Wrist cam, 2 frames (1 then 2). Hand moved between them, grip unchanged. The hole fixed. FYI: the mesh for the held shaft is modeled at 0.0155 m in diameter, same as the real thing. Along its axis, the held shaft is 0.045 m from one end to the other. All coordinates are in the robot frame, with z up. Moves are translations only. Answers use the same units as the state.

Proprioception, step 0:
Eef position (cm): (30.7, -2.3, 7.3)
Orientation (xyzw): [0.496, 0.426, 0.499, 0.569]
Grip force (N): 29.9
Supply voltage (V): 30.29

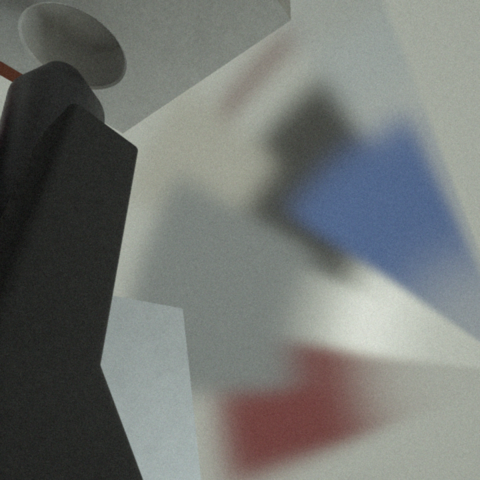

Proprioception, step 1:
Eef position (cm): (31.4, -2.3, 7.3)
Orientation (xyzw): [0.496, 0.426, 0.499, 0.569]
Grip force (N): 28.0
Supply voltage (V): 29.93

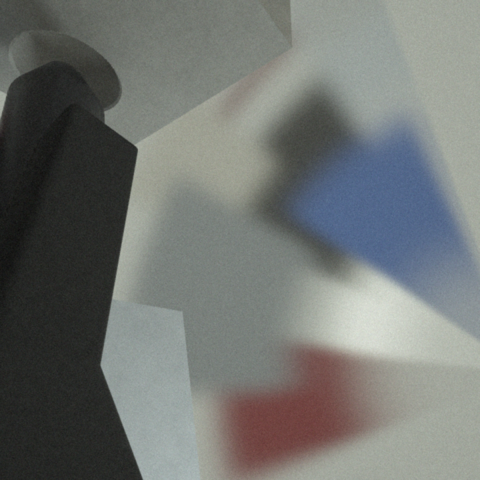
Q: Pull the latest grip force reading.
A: 28.0 N

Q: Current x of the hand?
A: 31.4 cm
